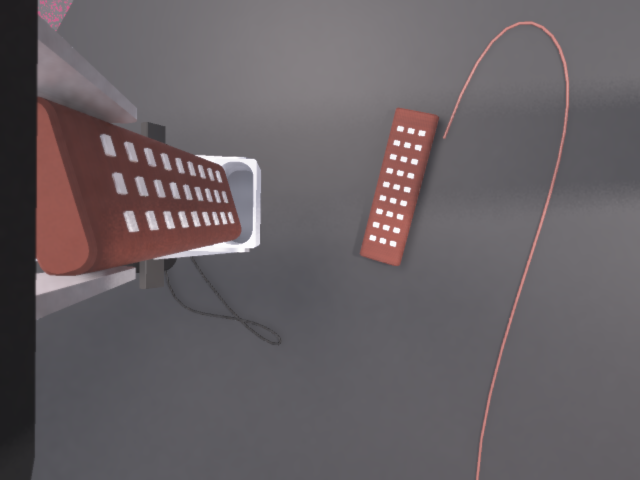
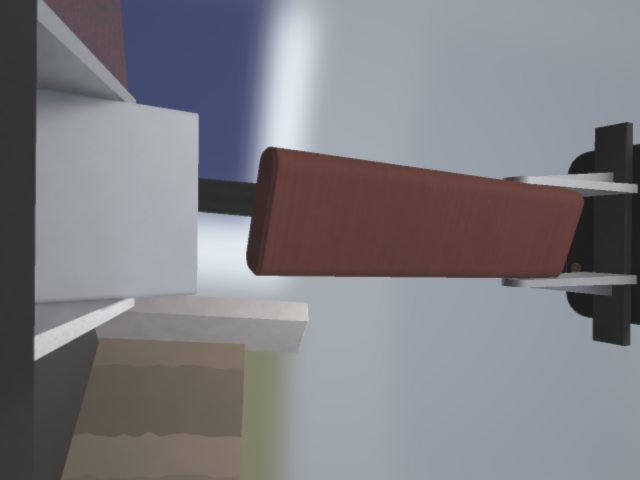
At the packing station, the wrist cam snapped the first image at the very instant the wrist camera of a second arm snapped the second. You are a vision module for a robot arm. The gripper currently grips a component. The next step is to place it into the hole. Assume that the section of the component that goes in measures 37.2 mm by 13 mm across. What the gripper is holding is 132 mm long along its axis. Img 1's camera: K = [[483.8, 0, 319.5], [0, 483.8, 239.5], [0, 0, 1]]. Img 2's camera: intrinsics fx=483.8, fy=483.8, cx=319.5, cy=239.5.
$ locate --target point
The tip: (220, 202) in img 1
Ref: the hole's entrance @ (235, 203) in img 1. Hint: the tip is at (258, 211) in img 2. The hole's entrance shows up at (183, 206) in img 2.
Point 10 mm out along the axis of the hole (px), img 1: (232, 202)
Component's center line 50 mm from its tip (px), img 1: (184, 199)
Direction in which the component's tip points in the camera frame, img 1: [0.06, -0.05, 1.00]
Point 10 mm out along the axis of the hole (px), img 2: (218, 207)
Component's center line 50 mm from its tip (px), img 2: (400, 222)
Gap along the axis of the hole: 20.3 mm
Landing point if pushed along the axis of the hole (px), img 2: (188, 208)
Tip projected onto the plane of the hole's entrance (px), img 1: (226, 204)
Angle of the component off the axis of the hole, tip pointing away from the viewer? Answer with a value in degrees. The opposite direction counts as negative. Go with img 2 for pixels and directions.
7
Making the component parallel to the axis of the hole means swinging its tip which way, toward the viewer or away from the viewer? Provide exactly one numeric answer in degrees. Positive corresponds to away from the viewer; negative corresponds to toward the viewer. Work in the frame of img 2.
-7
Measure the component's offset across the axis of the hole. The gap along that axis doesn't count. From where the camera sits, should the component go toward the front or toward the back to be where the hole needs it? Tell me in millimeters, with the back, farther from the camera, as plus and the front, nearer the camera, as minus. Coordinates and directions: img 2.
+4.5 mm
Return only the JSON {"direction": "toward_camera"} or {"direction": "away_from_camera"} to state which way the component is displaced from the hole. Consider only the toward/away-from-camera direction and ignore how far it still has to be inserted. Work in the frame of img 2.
{"direction": "toward_camera"}
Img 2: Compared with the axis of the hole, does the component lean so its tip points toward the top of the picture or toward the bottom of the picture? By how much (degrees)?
Up, 2 degrees
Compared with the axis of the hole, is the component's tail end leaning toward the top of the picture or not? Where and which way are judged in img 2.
No
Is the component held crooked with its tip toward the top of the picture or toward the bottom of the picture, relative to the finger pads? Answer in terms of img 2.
Up
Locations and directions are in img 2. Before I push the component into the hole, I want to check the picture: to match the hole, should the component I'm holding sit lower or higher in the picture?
higher
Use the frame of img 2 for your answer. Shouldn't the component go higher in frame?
Yes
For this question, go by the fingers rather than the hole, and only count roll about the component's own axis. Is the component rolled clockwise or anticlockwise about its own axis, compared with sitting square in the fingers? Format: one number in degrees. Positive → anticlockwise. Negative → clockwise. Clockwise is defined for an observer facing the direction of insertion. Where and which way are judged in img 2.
17
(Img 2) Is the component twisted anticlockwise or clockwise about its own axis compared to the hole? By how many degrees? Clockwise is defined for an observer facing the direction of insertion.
Anticlockwise, 17 degrees
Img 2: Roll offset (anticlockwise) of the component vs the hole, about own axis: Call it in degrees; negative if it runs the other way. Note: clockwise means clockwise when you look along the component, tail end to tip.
17
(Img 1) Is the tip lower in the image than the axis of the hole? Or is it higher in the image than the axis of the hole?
Lower
